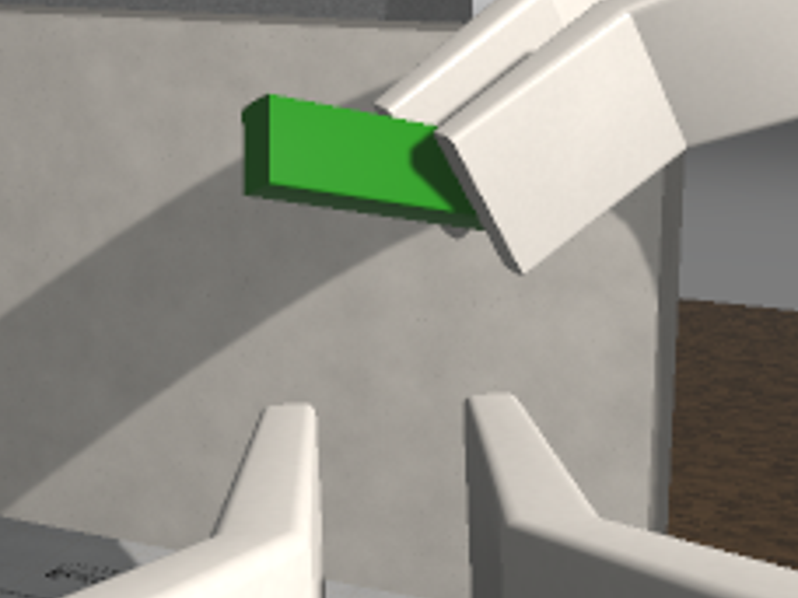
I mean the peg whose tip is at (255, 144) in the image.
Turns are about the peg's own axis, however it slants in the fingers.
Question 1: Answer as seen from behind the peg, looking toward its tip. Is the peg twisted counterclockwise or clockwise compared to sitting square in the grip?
Clockwise
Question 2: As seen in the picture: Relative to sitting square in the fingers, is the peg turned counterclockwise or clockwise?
Counterclockwise
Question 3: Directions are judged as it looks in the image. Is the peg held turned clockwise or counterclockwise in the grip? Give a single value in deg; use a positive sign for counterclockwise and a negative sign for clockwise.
30.9
